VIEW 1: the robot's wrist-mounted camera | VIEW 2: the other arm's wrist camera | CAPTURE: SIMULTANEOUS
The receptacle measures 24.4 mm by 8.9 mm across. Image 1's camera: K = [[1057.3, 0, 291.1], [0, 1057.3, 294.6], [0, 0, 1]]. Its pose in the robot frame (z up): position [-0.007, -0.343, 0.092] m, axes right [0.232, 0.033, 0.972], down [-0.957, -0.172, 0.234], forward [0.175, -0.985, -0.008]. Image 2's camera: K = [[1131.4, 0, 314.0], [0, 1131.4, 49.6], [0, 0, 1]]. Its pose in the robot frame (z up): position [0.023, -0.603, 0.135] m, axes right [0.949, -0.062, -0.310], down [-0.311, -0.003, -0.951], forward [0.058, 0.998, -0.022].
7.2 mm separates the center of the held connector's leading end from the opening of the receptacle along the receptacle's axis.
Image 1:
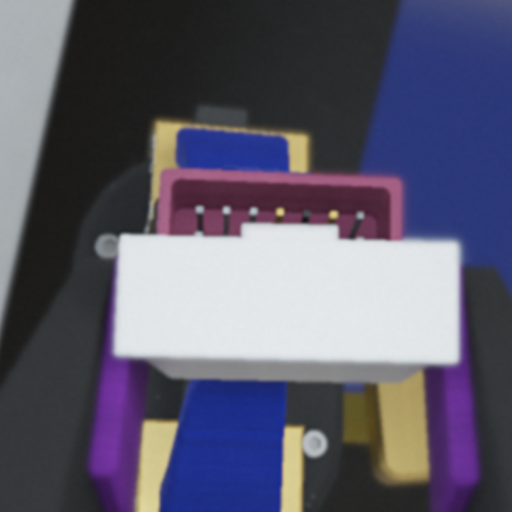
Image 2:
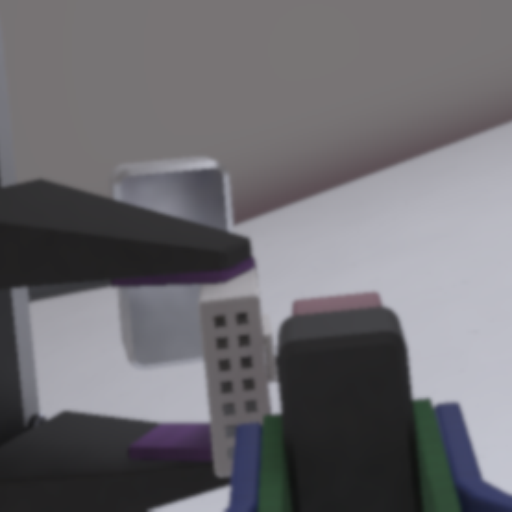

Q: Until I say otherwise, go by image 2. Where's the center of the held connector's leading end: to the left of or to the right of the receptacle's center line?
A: left
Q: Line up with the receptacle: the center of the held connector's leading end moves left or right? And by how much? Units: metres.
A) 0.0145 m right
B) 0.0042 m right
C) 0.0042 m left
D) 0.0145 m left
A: A
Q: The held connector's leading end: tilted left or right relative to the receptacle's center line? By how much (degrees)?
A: right, 3.9°
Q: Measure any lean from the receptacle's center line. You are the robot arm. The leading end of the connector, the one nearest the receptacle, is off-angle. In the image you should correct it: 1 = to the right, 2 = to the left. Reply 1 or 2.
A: 2
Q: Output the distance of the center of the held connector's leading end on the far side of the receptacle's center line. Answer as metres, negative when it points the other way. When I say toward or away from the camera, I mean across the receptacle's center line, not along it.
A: 0.0015
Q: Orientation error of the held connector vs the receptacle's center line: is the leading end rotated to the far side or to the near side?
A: near side
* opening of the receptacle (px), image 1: (280, 221)
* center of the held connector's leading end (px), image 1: (287, 338)
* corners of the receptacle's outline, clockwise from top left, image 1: (171, 178), (390, 187), (390, 264), (167, 256)
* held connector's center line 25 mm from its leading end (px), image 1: (287, 302)
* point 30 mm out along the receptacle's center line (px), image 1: (301, 114)
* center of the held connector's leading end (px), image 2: (237, 385)
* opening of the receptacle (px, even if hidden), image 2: (346, 397)
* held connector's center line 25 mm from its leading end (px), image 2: (235, 343)
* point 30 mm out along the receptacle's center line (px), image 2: (339, 330)
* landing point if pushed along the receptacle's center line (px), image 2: (234, 404)
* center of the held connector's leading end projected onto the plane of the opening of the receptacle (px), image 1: (282, 351)
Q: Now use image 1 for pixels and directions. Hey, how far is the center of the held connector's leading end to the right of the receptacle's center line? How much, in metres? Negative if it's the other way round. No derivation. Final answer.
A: 0.0002
